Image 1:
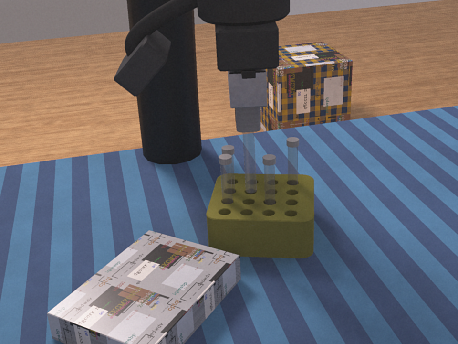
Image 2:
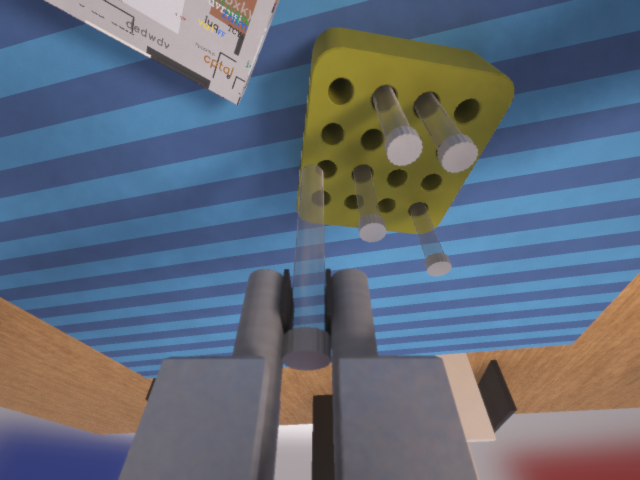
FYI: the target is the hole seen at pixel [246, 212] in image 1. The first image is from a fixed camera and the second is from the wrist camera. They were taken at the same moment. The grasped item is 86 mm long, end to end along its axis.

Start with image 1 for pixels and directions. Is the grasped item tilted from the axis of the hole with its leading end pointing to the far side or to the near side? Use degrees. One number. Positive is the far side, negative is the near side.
0
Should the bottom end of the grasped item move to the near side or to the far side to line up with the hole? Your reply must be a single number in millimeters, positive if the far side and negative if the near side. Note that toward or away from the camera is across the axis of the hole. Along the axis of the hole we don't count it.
10
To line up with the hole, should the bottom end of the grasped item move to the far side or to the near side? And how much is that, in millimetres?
10 mm to the far side
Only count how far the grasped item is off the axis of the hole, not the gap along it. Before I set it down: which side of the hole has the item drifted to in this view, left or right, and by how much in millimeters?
Right, 5 millimeters
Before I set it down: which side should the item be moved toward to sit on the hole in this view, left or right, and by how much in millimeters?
Left, 5 millimeters
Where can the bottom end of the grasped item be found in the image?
(251, 190)
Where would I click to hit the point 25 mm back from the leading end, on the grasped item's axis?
(250, 166)
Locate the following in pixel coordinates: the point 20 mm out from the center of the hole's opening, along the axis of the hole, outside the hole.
(245, 193)
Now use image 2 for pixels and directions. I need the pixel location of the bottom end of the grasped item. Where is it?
(312, 172)
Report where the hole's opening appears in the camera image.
(332, 134)
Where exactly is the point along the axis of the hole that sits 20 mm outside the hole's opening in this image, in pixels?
(334, 154)
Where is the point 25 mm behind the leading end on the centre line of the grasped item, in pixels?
(311, 207)
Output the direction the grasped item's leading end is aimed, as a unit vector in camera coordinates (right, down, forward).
[0.00, -0.71, 0.70]
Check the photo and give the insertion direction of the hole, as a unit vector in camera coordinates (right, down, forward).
[0.00, -0.72, 0.70]
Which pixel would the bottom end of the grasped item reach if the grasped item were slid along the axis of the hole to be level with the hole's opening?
(313, 143)
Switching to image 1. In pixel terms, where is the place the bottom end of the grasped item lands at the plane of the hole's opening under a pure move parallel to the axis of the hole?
(252, 217)
